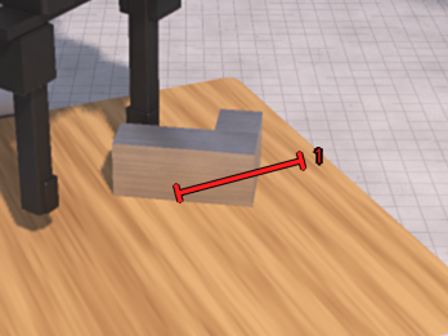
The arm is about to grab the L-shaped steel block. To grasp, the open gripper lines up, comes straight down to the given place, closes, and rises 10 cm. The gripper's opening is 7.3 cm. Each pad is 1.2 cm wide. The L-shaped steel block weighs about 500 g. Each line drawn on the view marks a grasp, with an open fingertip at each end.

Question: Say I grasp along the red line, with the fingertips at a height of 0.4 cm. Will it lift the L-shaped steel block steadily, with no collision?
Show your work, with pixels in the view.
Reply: Open fingertips: [178, 193] and [301, 160]
Way in: a finger hits the L-shaped steel block at [171, 143].
Answer: No
